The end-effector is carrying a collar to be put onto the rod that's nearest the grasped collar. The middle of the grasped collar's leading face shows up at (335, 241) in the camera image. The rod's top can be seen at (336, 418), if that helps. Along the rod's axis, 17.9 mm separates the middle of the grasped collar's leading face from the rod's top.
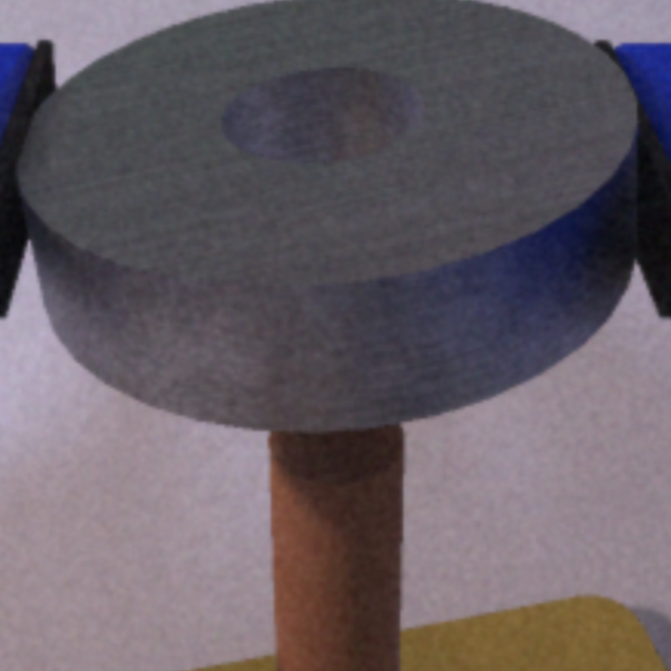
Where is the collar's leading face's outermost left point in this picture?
(48, 262)
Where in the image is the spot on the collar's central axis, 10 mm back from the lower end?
(324, 131)
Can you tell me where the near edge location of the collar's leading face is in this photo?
(335, 434)
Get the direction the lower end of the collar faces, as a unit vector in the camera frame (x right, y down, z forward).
[0.10, 0.89, 0.44]
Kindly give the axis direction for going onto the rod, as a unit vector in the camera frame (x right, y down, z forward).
[0.02, 0.89, 0.46]
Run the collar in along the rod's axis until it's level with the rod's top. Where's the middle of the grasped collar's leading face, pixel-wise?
(336, 417)
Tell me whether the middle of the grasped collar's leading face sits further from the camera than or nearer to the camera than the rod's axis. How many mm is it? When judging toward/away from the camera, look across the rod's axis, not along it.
0 mm
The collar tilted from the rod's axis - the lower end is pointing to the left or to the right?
right
